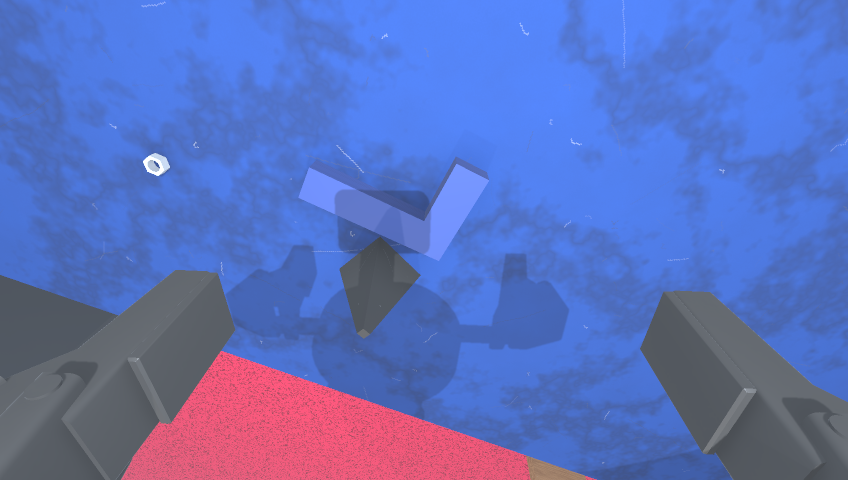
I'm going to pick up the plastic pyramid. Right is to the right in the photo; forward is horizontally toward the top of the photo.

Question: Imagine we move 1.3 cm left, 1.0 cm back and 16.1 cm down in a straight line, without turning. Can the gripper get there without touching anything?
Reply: Yes.
